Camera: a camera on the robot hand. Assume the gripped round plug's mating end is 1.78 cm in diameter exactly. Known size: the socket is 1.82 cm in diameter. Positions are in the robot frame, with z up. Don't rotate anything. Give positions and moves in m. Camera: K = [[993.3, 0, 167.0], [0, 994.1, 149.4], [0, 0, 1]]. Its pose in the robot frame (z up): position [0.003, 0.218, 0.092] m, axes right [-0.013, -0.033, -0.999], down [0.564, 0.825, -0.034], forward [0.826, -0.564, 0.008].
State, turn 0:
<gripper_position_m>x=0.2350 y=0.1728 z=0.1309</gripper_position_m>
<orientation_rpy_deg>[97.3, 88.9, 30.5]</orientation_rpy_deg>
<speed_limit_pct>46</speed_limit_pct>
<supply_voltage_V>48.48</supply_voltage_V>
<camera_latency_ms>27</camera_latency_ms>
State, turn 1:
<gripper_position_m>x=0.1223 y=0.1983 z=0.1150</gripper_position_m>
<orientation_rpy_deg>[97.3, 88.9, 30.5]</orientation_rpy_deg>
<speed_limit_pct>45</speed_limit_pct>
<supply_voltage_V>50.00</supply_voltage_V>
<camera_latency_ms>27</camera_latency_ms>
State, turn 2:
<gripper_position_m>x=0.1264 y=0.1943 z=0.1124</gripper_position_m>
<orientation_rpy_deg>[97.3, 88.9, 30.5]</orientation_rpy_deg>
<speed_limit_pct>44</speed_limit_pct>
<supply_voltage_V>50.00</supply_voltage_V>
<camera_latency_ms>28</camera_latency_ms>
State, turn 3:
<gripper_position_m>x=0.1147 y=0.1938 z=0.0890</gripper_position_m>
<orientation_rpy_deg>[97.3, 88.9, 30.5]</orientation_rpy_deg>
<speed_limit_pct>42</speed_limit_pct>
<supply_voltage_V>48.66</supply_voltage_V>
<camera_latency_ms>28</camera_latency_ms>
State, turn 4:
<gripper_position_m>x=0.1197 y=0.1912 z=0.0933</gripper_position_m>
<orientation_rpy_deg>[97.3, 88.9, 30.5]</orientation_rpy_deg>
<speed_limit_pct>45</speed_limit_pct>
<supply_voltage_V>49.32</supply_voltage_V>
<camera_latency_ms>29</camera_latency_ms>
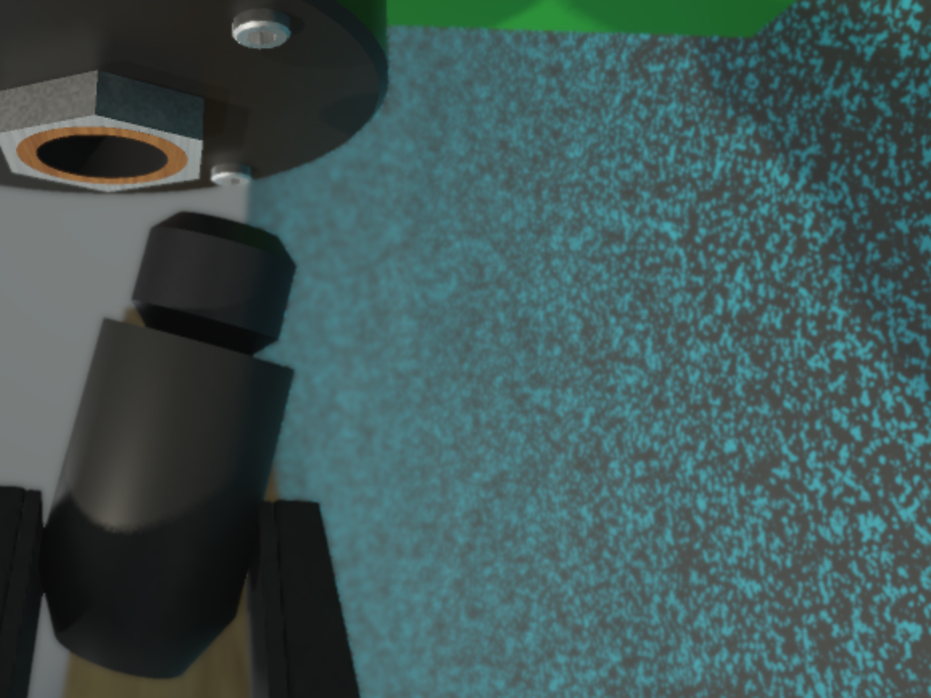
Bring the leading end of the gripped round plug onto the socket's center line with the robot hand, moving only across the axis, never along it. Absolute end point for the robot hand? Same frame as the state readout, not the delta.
x=0.1353 y=0.1872 z=0.1099
